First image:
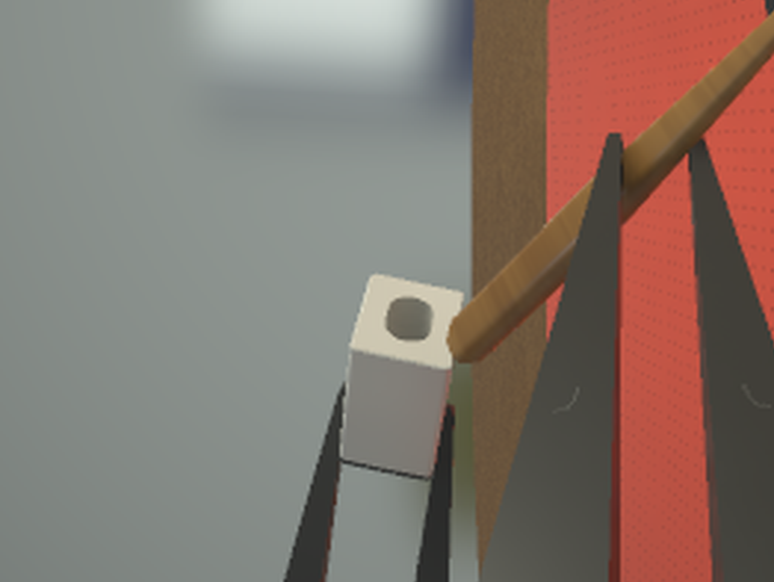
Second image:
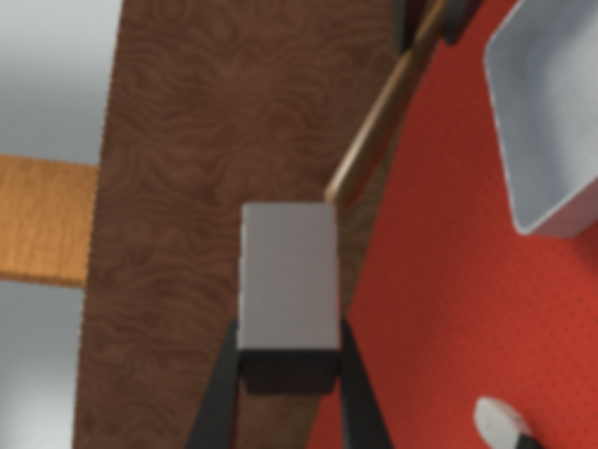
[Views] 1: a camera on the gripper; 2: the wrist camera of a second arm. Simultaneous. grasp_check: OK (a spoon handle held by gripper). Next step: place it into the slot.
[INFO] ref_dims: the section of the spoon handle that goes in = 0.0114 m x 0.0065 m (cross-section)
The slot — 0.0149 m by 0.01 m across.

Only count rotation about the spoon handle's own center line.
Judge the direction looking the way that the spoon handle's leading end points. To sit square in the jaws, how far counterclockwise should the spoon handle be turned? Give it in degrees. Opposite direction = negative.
-34.3

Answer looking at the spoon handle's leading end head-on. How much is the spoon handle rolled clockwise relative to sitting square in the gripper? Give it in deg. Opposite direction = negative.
34.3

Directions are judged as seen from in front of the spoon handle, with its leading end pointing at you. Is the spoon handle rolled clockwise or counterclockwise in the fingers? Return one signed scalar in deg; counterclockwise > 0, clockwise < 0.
-34.3

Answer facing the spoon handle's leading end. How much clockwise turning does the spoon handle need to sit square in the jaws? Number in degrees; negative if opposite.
-34.3
